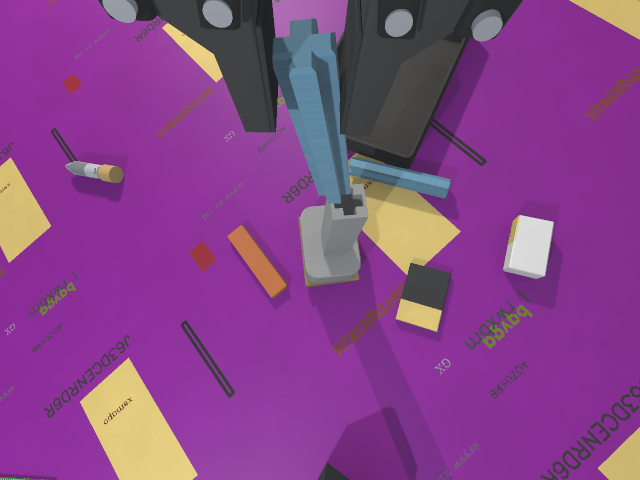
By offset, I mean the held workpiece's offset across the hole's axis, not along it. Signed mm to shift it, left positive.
-8 mm
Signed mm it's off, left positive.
8 mm
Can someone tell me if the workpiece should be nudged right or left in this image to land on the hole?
It should be nudged right.
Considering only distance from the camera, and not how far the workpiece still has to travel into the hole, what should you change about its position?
Move it farther from the camera
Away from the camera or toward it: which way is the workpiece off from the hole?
toward
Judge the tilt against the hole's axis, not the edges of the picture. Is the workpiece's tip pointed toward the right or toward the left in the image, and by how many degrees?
Toward the right, 9°
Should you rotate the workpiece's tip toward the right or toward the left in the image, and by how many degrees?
Toward the left, 9°
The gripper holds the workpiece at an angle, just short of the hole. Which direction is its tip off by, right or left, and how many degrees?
Right, 9 degrees
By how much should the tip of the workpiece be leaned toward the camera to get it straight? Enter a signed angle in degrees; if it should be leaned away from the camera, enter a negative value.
5°
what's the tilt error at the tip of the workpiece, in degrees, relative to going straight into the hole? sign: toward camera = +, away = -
-5°
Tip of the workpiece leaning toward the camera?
No
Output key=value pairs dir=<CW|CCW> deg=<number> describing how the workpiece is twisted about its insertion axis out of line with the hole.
dir=CW deg=7
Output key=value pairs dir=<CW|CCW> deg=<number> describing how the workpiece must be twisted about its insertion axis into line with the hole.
dir=CCW deg=7
